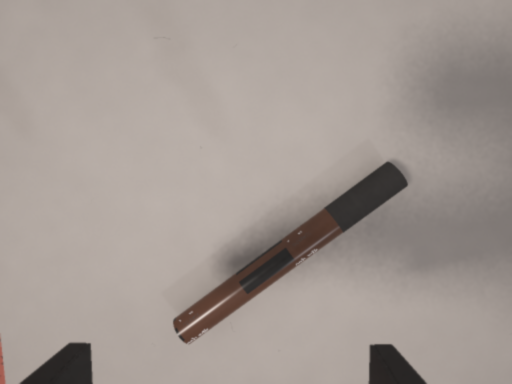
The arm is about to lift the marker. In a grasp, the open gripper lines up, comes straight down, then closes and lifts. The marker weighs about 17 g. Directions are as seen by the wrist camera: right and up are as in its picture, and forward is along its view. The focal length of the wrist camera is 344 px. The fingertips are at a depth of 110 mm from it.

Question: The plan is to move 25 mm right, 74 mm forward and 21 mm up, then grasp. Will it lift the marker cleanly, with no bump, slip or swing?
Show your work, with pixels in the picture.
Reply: Open fingertips: [204, 257] and [370, 257]
Their height above the table: 6 mm
Way in: clear.
The fingers overlap it by 10 mm from their tips.
Width at the pads: 43 mm
Once gripped, the pads press on it head-on.
Weight: about 17 g
Center of mass: [287, 253], 3 mm horizontally from the middle of where it's gripped
The pads can hold that.
Answer: Yes.

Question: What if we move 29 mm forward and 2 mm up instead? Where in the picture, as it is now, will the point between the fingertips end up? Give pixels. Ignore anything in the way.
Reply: [235, 325]
